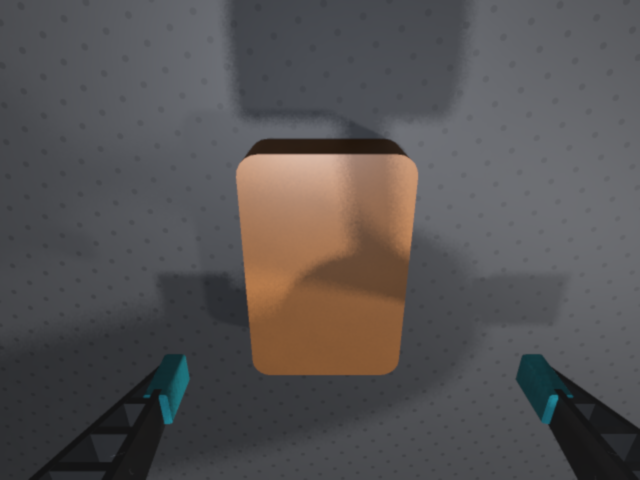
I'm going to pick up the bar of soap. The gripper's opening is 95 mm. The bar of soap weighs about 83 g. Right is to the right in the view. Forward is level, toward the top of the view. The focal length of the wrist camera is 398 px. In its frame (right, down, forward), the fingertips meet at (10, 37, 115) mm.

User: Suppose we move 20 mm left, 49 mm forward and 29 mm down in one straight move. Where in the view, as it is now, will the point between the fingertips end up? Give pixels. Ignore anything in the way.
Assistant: (286, 174)

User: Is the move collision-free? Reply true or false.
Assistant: true

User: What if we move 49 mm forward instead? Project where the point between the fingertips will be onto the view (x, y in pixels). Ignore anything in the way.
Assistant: (360, 208)
